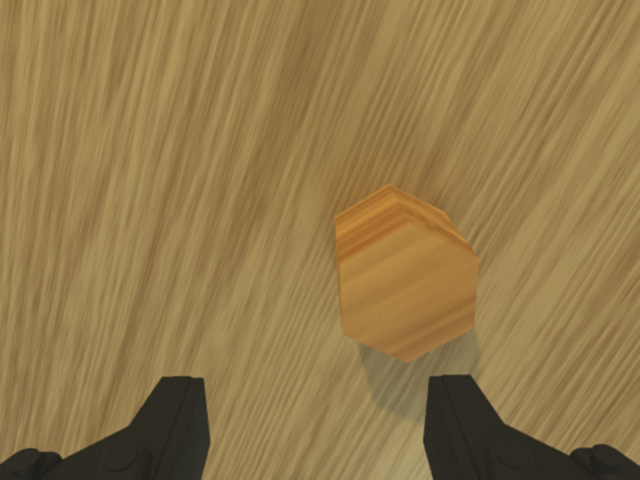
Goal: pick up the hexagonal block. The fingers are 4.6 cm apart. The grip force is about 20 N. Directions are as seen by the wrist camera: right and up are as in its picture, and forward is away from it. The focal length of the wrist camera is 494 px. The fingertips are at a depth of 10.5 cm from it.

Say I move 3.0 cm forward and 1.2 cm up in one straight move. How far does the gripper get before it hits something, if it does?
About 2.5 cm

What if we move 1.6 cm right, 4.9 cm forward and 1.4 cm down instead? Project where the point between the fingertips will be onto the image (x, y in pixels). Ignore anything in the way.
(367, 400)

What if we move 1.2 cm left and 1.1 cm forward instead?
(264, 393)
